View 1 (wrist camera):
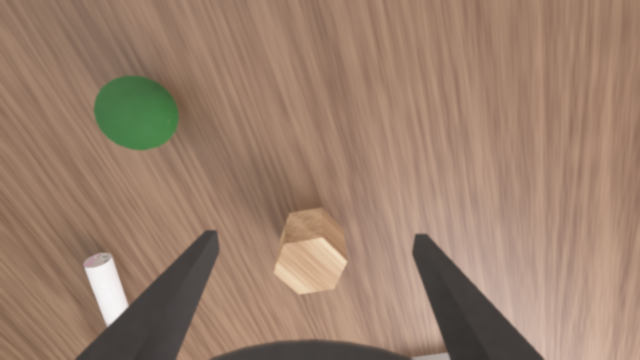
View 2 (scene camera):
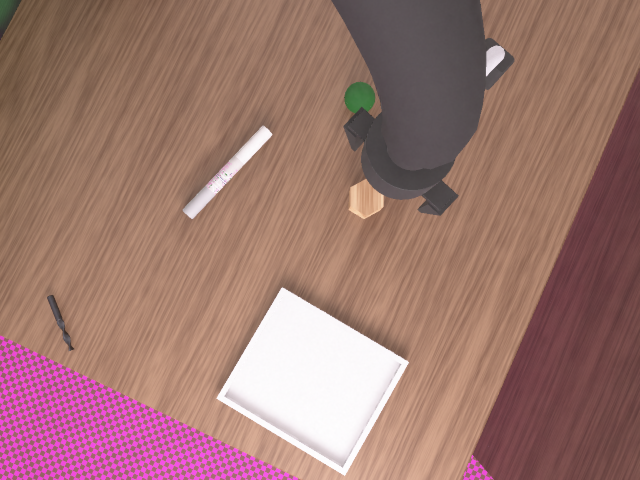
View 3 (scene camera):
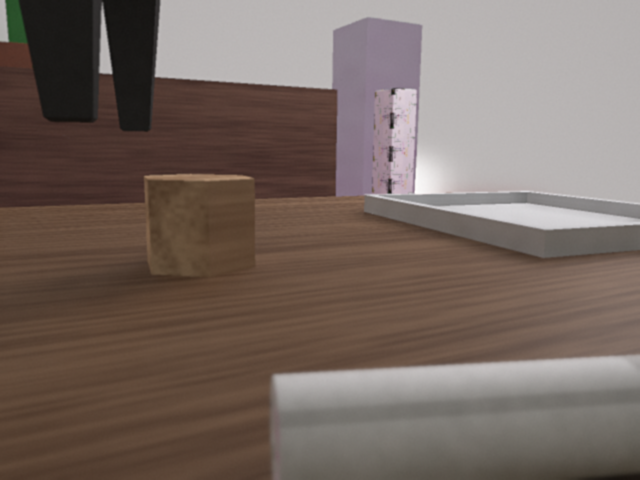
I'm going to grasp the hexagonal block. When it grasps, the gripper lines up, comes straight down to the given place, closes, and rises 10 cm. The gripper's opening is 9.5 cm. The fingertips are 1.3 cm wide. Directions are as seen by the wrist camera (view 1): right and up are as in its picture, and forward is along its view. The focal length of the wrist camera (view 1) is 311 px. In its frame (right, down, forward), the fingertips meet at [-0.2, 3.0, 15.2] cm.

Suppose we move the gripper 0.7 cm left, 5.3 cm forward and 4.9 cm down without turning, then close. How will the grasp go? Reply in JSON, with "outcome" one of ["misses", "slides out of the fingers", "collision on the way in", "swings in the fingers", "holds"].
{"outcome": "misses"}

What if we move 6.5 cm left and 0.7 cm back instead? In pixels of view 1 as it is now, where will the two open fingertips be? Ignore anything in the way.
[73, 242] and [278, 245]

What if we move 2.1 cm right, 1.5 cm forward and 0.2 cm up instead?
[267, 230] and [445, 232]

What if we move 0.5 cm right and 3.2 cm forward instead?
[245, 229] and [406, 232]

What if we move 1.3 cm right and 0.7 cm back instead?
[242, 242] and [446, 246]
